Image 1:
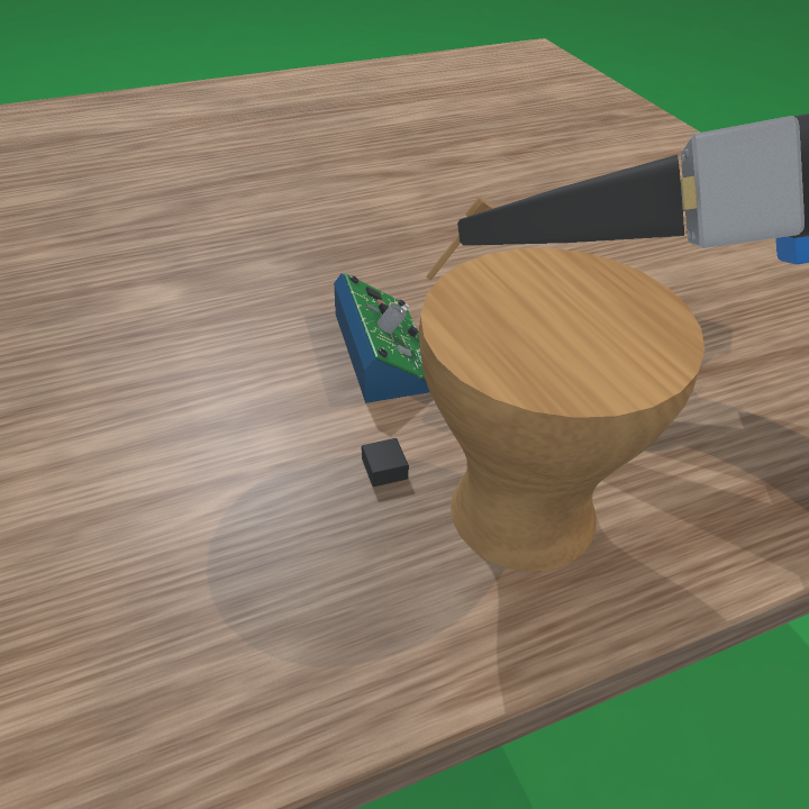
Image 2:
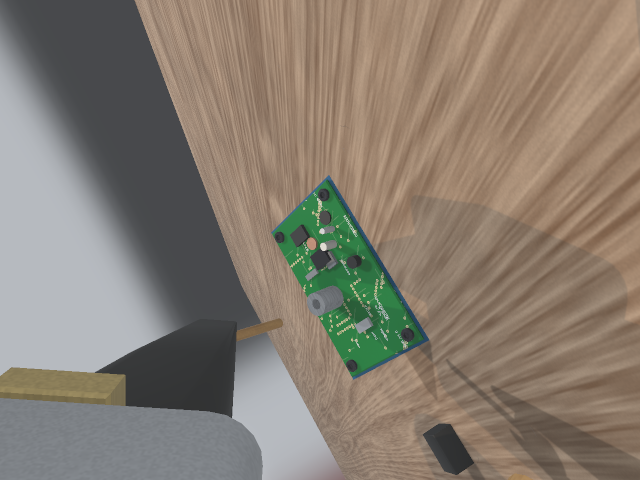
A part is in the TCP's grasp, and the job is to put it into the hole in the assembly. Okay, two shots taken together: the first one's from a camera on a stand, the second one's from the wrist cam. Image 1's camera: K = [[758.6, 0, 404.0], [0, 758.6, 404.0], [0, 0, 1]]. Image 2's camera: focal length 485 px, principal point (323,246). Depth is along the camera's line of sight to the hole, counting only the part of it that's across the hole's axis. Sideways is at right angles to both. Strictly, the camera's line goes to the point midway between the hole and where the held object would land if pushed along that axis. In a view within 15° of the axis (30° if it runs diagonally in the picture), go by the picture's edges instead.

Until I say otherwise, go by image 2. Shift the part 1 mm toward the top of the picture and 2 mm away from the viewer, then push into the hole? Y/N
No. Tilt the part's back end 5° toward the bottom of the picture, pivoting on its tip. Then make that move, and guide it straight in.
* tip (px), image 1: (428,278)
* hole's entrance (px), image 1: (398,309)
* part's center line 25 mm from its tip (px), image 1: (453,245)
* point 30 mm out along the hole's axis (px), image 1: (427,273)
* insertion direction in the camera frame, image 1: [-0.59, 0.69, 0.42]
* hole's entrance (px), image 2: (315,304)
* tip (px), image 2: (279,322)
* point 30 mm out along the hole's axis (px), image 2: (273,322)
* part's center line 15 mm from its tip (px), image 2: (254,330)
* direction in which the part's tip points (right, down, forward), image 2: [0.65, -0.10, 0.75]
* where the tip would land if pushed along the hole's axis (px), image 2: (319,305)
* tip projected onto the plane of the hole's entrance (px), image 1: (401,312)
